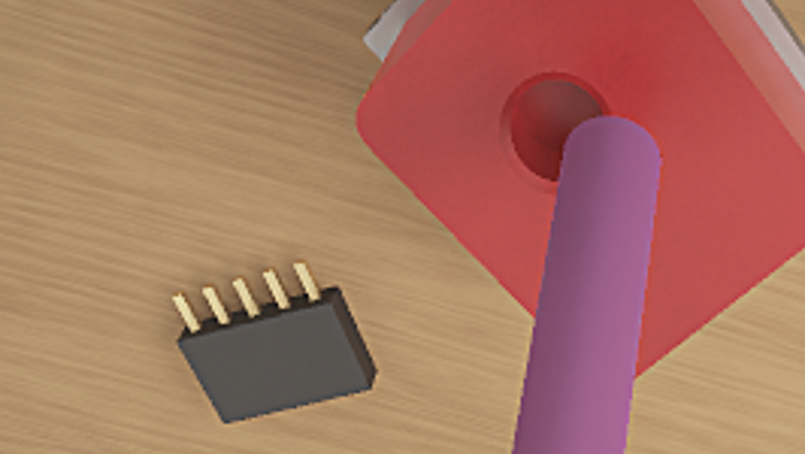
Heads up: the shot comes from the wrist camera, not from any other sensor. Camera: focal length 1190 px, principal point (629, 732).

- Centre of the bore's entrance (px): (557, 136)
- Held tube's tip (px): (612, 159)
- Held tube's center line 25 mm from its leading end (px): (595, 273)
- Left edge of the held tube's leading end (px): (564, 148)
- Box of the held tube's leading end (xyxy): [564, 116, 660, 199]
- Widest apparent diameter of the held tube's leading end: 98 px
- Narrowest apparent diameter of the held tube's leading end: 82 px
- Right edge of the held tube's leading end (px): (659, 170)
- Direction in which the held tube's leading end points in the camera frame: [0.10, -0.90, 0.41]
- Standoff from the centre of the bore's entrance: 17.3 mm
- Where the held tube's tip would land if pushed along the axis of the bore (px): (617, 121)
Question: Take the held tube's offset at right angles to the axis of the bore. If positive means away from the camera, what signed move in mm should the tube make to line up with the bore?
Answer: +4.6 mm
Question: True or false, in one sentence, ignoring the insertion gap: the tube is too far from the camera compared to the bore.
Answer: False, it is not too far from the camera.
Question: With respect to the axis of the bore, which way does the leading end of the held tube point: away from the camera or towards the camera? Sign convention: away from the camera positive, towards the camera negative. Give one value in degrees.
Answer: -20
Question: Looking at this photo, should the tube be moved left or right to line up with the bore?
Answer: It should be moved left.
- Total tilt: 20°
